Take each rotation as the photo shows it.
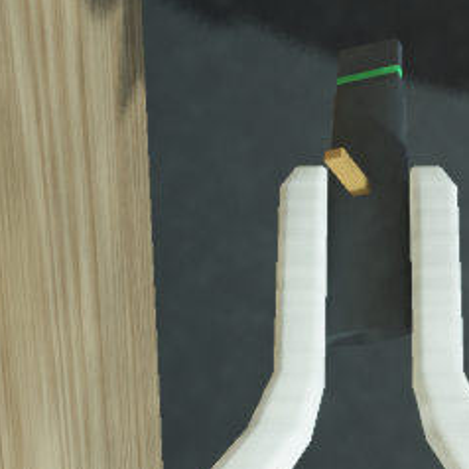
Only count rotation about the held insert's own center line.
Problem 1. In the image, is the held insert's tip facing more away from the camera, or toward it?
away
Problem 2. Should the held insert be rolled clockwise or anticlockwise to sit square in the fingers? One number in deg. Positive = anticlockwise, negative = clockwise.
-22.2
